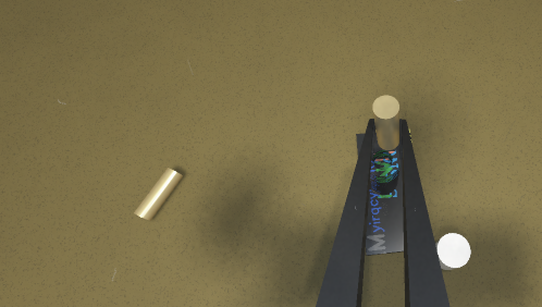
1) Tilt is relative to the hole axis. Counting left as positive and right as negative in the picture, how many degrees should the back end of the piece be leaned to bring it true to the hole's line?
-2.6°
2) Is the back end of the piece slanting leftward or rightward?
It slants leftward.
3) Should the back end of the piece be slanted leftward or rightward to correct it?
It should be slanted rightward.
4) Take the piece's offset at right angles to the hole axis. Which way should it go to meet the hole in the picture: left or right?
Left
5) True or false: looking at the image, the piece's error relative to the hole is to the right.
True
